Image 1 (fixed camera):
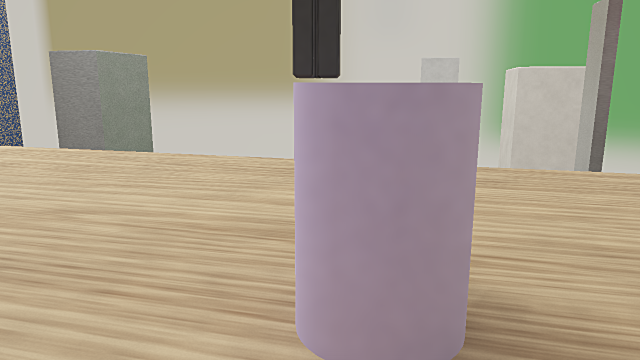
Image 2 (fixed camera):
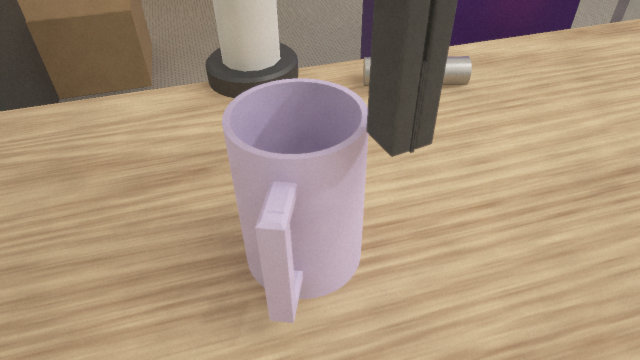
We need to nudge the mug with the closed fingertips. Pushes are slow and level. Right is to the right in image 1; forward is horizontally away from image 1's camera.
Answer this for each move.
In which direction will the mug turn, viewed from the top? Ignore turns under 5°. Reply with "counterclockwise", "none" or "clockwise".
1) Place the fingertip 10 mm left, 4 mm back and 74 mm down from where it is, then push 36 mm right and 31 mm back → none
